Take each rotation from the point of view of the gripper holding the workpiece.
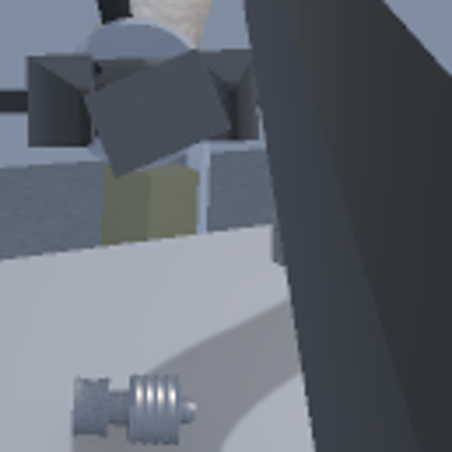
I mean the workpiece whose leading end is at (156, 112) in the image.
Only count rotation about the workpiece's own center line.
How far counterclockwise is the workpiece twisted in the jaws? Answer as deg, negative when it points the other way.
-21
